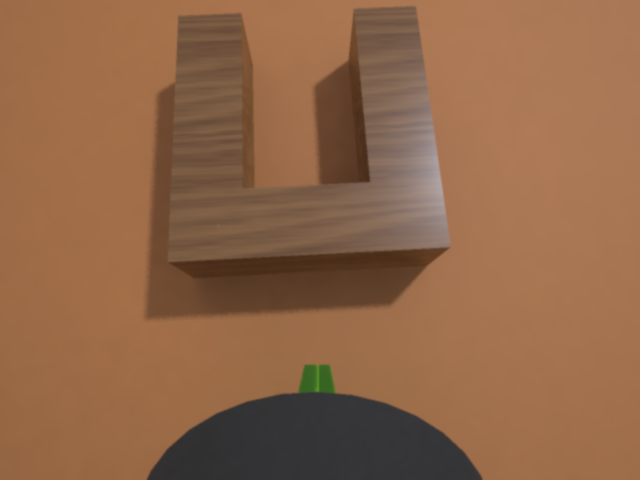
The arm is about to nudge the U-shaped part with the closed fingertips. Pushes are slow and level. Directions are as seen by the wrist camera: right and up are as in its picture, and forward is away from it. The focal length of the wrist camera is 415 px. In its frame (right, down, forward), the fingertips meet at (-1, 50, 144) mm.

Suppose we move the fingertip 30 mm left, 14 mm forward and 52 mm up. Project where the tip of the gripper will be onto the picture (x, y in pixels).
(238, 235)

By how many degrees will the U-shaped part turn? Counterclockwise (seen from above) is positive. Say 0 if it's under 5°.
-13
